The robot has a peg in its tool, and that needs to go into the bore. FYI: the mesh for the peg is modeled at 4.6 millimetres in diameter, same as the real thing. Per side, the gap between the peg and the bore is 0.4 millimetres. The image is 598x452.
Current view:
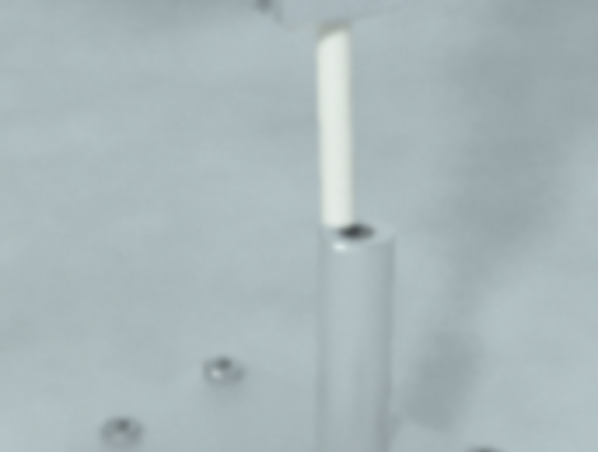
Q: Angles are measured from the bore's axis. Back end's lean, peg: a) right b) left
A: b
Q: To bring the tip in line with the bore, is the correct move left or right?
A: Right
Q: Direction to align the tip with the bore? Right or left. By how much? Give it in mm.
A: Right, 2 mm
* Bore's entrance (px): (356, 231)
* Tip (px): (338, 220)
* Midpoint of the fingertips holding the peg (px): (327, 11)
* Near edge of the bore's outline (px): (356, 239)
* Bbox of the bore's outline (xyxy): [337, 223, 376, 239]
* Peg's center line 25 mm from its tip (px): (334, 45)
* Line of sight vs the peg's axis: 67.1 degrees
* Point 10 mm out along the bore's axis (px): (358, 164)
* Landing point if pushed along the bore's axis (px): (338, 234)
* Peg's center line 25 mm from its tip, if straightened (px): (342, 46)
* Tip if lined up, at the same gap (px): (356, 217)
